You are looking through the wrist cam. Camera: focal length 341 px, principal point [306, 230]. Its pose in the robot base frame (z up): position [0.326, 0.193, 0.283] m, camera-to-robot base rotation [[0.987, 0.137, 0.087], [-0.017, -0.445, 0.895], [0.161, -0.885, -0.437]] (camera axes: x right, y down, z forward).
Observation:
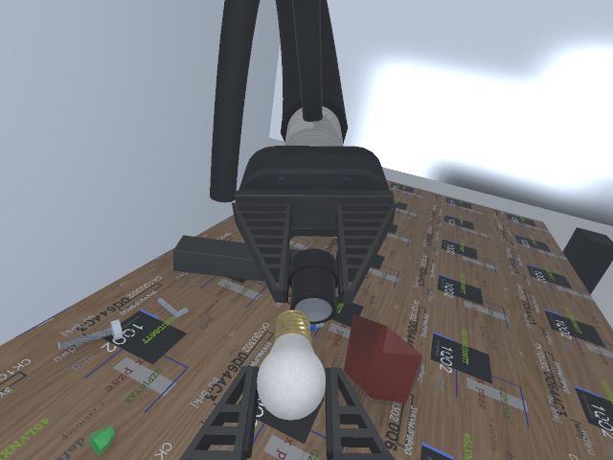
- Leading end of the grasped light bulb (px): [293, 322]
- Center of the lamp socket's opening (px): [313, 310]
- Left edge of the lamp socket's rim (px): [295, 309]
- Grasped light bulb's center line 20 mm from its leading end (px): [292, 360]
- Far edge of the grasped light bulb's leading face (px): [293, 334]
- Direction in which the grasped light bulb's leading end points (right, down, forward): [-0.01, -0.43, 0.90]
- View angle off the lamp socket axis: 52.0 degrees
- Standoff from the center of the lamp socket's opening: 2 mm
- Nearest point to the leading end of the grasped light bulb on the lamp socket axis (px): [313, 313]

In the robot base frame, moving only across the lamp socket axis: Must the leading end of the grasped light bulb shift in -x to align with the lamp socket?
No

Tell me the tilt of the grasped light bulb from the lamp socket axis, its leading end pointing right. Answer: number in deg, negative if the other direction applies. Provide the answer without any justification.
-1.5

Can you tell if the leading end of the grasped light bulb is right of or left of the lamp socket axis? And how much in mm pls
8 mm left

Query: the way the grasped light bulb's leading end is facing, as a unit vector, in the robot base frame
[0.00, 1.00, -0.01]

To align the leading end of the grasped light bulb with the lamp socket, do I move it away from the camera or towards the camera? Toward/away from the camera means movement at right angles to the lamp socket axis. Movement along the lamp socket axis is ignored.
Towards

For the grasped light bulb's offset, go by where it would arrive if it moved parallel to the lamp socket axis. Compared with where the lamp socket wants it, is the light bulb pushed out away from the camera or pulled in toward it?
Pushed out

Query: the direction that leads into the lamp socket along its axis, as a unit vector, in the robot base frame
[0.00, 0.98, 0.22]

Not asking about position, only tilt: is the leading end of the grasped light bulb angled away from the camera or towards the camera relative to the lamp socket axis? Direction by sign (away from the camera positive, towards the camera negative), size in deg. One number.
13.0
